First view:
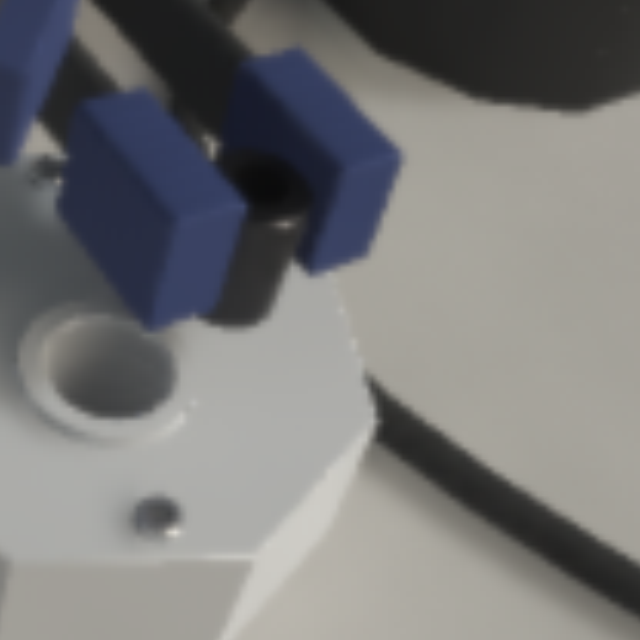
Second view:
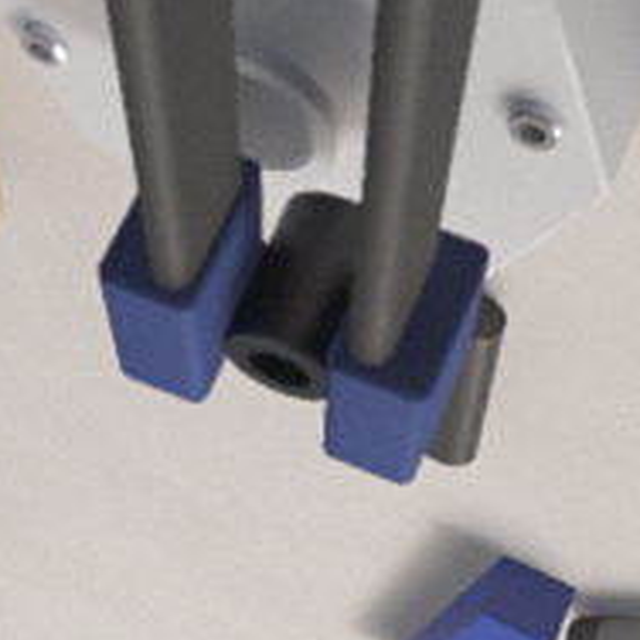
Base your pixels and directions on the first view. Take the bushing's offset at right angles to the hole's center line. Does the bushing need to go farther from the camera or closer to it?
Closer to the camera, by 9.8 mm.

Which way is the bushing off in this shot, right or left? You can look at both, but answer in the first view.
It's off to the right.

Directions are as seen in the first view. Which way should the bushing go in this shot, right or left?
It should go left.
